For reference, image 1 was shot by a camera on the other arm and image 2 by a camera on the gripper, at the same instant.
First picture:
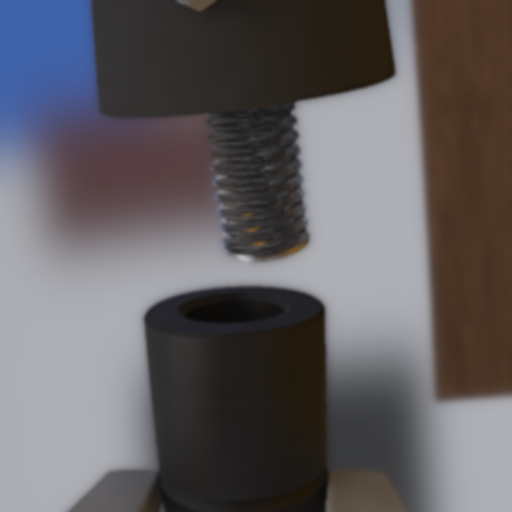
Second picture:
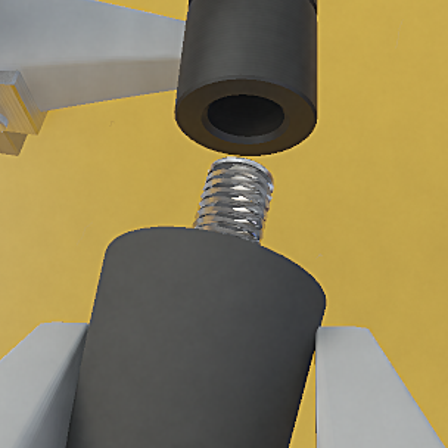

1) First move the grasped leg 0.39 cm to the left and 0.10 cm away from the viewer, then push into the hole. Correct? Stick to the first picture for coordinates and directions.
Not yet. Swing the grasped leg's tail end 6° to the right and 9° away from the viewer, pivoting on its leading end. Then make that move, and guide it straight in.
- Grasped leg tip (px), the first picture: (267, 246)
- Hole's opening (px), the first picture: (234, 306)
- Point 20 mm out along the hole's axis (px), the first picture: (227, 127)
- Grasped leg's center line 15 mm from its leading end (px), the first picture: (250, 112)
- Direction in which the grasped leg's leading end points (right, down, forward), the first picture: [0.08, 0.85, 0.52]
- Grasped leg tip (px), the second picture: (242, 175)
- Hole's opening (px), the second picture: (245, 120)
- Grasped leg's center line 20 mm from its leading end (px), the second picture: (210, 300)
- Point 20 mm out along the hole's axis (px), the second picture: (238, 247)
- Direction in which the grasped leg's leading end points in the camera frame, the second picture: [0.15, -0.86, 0.48]
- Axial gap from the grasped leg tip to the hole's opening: 0.68 cm
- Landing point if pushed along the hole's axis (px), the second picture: (244, 135)
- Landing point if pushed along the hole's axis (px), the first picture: (268, 307)
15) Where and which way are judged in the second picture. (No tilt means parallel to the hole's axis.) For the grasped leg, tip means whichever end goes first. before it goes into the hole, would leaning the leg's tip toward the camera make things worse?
no
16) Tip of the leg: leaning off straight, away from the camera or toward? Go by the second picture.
Away
